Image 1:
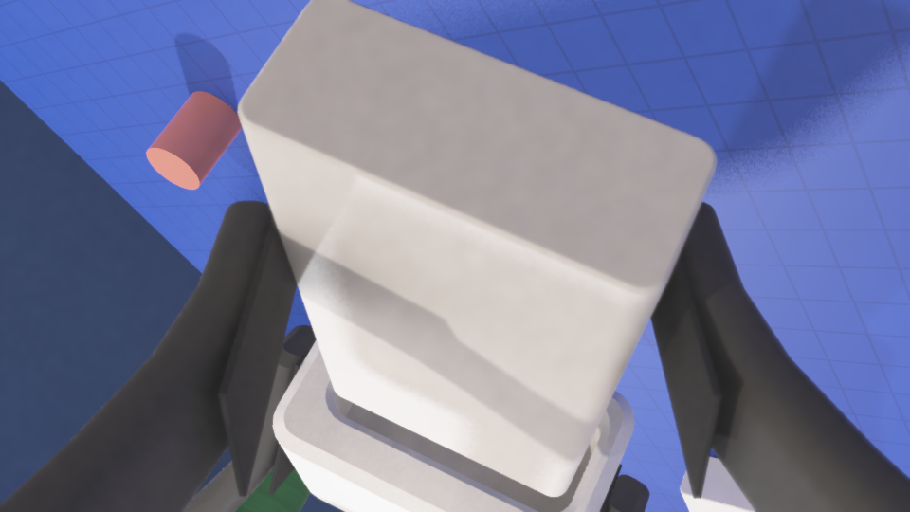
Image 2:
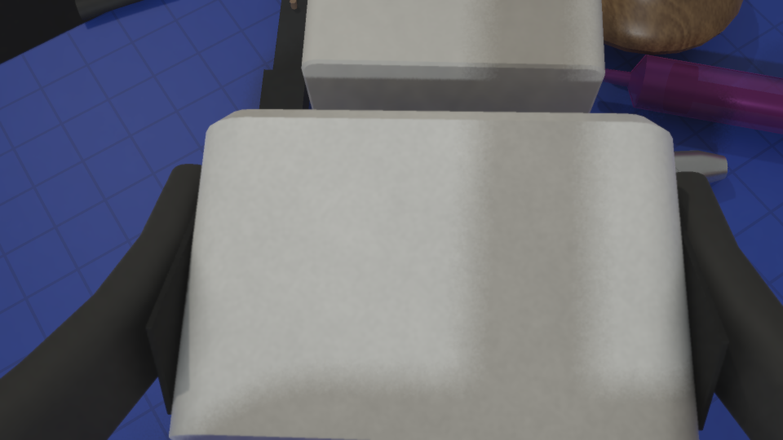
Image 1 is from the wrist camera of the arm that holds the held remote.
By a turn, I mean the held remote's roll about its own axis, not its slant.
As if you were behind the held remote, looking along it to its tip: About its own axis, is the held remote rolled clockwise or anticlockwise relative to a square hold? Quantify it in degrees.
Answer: 25 deg clockwise
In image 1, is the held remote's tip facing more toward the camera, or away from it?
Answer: Away
